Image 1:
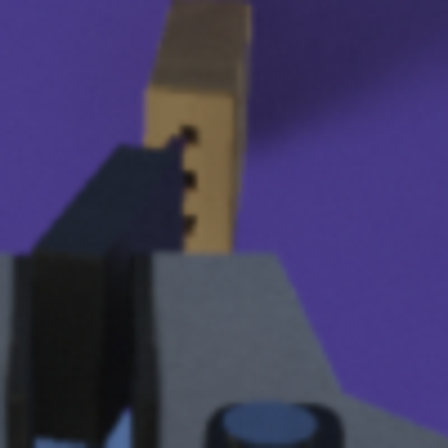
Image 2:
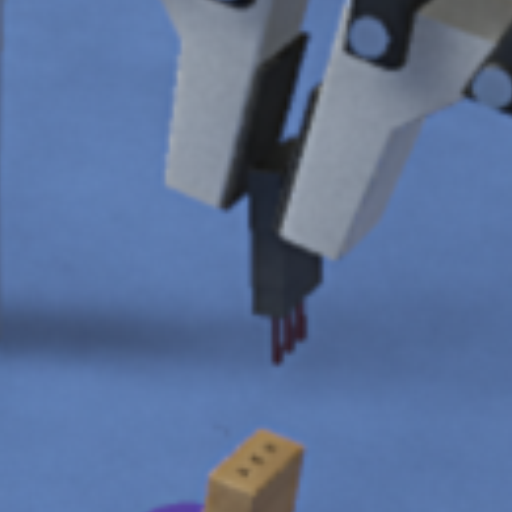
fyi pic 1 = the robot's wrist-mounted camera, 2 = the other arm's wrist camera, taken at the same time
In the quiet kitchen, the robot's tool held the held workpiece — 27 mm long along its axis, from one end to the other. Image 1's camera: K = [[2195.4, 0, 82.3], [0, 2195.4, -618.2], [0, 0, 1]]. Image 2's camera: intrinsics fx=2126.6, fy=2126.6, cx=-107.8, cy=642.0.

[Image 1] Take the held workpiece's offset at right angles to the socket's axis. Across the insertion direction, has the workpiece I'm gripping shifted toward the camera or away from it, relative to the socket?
It has shifted toward the camera.
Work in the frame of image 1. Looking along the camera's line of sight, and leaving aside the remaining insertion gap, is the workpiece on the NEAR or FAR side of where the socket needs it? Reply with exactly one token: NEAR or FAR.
NEAR
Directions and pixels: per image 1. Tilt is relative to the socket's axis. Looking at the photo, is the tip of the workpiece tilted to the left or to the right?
To the right.
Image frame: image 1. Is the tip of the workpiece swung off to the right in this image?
Yes.
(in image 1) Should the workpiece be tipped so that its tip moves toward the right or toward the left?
Its tip should move toward the left.
